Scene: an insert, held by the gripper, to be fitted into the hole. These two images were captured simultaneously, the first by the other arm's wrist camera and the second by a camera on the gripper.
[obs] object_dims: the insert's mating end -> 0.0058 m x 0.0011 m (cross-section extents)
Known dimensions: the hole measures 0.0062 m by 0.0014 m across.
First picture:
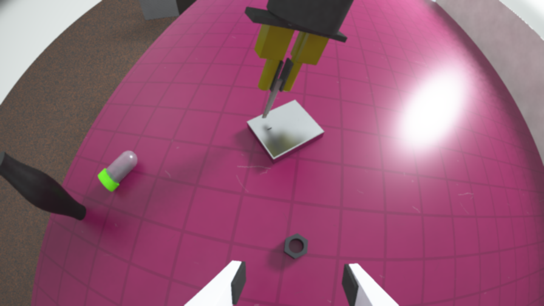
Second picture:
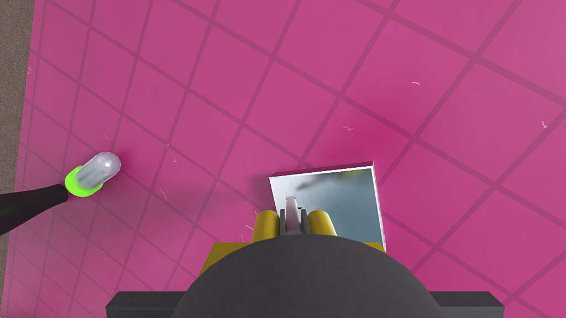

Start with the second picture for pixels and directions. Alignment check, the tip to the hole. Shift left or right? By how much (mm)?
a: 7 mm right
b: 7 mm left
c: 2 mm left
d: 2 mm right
d
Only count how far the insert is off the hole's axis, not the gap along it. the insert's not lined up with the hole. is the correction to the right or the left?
to the right
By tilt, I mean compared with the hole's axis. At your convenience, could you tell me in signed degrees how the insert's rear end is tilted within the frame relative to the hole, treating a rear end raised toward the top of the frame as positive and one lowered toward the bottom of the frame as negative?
+3°
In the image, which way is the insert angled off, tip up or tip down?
Tip down
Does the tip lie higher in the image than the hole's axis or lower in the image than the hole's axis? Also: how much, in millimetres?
higher, 10 mm
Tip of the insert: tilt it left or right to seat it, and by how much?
Right by 19°
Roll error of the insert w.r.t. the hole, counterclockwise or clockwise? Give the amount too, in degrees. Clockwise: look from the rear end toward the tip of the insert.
Can't tell exactly from this view: probably between 24° clockwise and 4° counterclockwise. I'd look again from closer, or from another side.
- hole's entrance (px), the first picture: (269, 128)
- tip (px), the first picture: (264, 117)
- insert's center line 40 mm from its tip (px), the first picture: (276, 87)
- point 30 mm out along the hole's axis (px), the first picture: (269, 109)
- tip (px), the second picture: (290, 197)
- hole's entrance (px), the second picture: (297, 208)
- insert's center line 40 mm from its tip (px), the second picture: (293, 226)
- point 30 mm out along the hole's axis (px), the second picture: (281, 231)
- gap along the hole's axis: 7 mm
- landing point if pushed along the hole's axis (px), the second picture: (294, 192)
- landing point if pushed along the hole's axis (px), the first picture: (264, 122)
